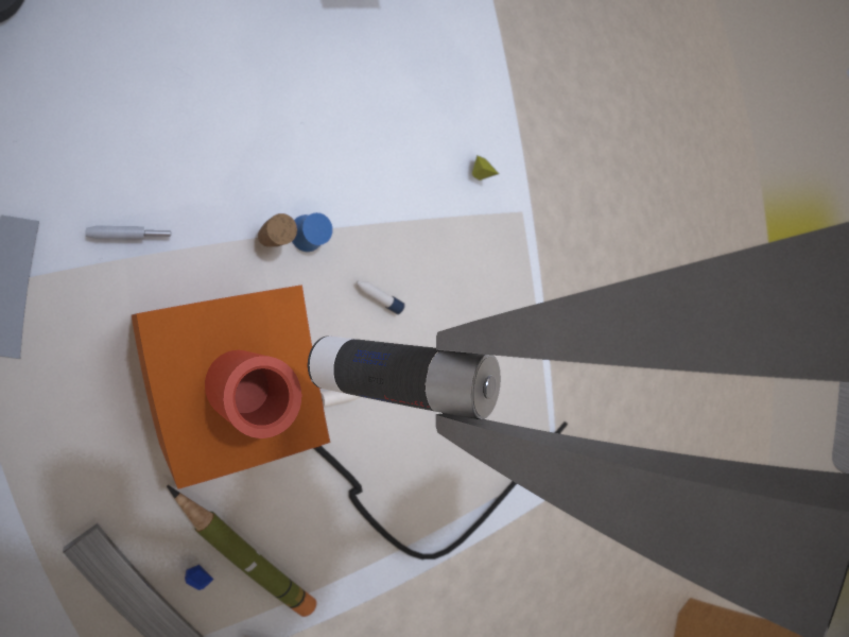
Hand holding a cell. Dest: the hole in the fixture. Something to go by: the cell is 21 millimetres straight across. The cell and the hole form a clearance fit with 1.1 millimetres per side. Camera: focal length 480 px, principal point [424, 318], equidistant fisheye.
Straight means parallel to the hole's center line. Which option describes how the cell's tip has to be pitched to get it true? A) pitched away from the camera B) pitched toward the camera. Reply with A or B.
A
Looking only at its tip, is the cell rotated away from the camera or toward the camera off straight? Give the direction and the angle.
Toward the camera, 20.1°
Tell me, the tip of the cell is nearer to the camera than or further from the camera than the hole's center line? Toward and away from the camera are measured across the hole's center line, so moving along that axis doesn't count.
Further
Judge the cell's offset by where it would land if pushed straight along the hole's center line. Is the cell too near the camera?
No
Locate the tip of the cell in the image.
[326, 362]
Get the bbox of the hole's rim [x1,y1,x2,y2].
[236, 368, 290, 425]
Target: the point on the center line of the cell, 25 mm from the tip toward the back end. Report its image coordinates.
[374, 370]
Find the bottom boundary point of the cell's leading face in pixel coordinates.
[319, 387]
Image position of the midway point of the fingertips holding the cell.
[442, 381]
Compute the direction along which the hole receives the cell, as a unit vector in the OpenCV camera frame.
[-0.60, 0.00, 0.80]
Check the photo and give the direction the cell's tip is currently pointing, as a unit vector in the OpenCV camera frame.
[-0.84, -0.06, 0.55]
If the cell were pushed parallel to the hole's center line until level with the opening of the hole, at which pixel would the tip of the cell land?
[314, 360]
